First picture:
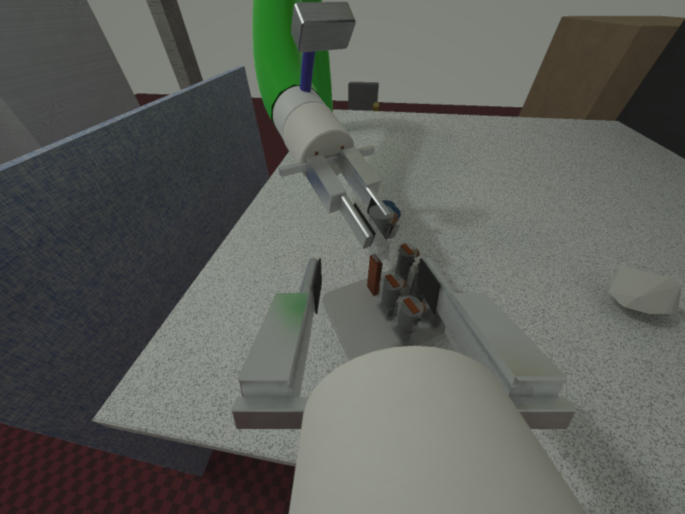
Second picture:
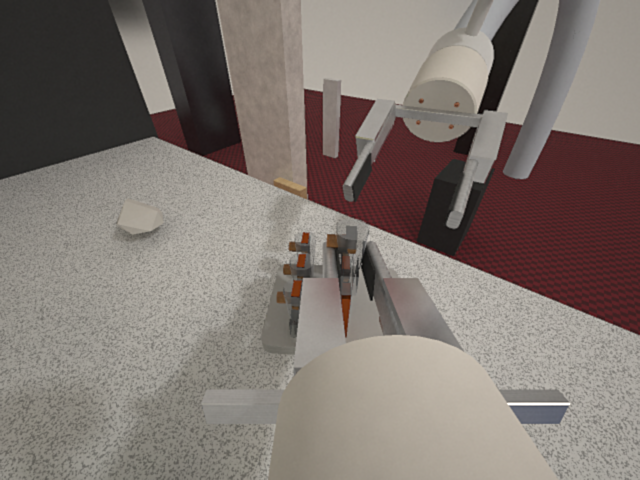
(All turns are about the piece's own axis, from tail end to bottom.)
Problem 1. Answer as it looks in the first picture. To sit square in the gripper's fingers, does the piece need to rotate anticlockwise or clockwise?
Anticlockwise
